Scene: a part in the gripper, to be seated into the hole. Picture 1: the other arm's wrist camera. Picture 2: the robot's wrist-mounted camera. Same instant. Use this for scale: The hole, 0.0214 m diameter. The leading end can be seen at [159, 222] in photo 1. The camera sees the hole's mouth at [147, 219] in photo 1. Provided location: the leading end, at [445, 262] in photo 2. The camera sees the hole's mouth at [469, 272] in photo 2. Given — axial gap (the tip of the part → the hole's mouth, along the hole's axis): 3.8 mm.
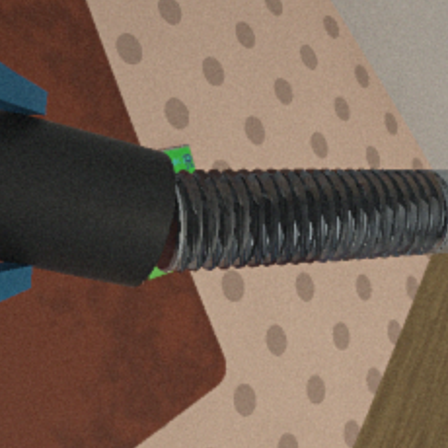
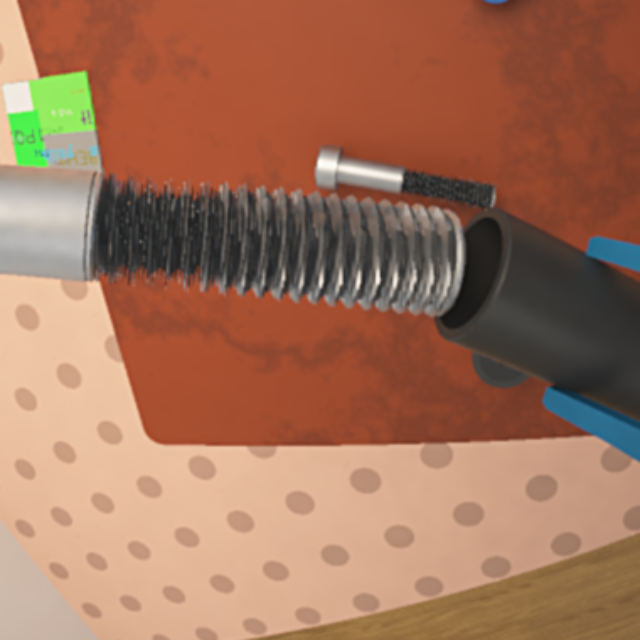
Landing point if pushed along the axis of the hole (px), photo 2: [461, 270]
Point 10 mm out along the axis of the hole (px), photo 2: [422, 252]
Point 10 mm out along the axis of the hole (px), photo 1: [195, 231]
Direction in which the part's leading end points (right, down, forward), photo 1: [-0.87, 0.07, -0.49]

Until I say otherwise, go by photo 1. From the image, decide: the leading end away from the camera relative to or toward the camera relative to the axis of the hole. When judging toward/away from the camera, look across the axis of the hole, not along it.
Away

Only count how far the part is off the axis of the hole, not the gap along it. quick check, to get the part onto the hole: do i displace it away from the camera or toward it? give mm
toward the camera, 3.3 mm
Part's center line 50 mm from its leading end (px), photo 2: [171, 233]
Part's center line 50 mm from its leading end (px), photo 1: [376, 213]

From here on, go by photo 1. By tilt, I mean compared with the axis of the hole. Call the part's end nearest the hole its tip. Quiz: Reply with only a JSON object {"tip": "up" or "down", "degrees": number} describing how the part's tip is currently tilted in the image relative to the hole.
{"tip": "down", "degrees": 15}

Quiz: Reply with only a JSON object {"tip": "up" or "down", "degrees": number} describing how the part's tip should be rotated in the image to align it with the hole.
{"tip": "up", "degrees": 15}
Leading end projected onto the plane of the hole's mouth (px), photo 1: [141, 217]

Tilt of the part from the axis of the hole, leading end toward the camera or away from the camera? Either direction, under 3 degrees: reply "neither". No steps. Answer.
neither
